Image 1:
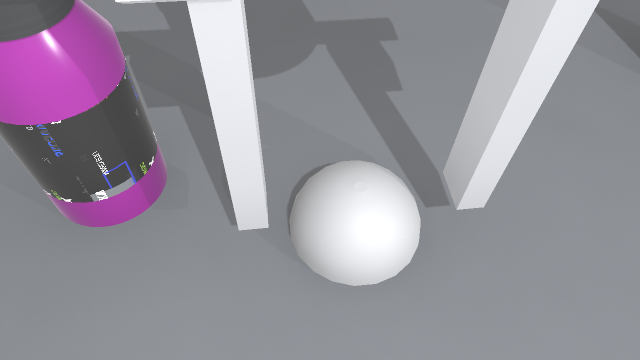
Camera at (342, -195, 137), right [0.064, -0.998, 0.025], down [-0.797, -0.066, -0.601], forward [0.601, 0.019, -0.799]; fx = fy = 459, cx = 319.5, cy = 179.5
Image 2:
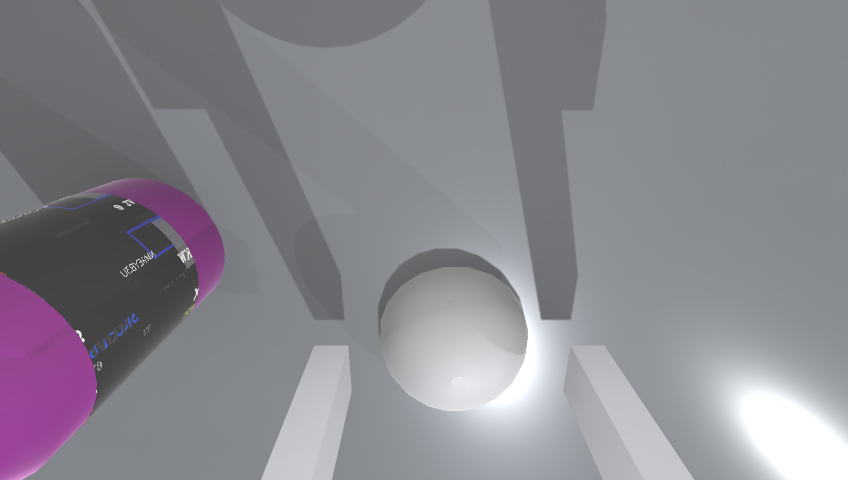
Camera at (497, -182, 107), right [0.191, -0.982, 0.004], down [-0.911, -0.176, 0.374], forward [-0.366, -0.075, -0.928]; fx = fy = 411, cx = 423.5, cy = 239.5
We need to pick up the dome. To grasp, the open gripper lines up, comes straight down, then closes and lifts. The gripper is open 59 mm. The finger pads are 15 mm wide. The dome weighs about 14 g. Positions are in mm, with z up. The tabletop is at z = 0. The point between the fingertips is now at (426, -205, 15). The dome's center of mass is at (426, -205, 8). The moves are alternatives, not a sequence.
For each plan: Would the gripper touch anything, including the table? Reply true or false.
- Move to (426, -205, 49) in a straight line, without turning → false
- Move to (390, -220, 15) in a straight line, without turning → false
